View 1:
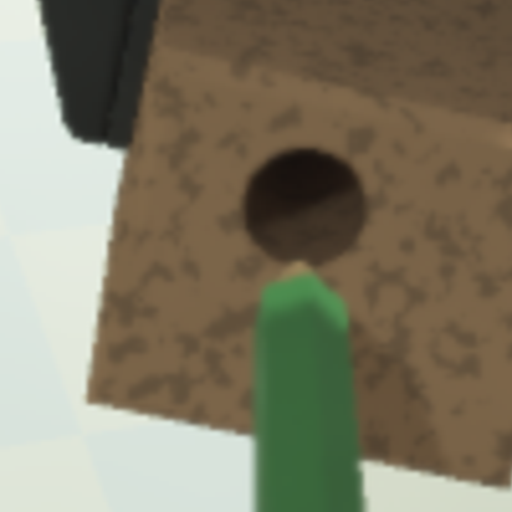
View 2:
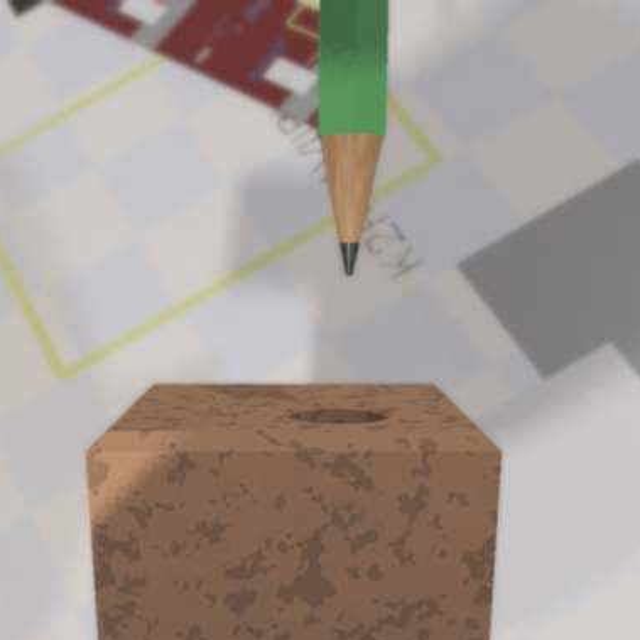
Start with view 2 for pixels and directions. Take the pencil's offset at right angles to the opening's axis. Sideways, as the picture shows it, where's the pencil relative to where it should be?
Too far right

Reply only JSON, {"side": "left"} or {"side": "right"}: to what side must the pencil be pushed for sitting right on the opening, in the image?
{"side": "left"}
